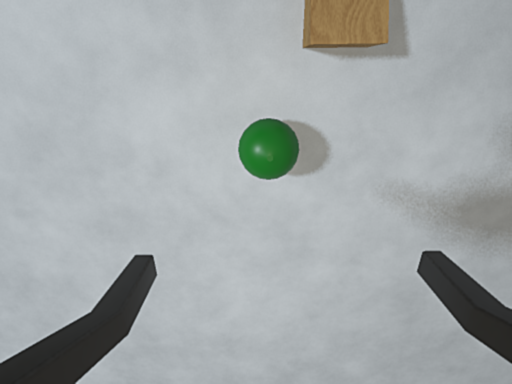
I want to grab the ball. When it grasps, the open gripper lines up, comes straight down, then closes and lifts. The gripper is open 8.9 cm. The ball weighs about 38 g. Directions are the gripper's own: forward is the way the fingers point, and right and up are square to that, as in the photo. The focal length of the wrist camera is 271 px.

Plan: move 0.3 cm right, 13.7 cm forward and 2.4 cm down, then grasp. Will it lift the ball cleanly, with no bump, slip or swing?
No

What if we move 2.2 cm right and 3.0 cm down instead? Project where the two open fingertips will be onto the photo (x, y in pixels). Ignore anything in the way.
(224, 328) and (457, 325)

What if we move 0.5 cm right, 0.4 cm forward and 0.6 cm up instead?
(170, 245) and (431, 242)
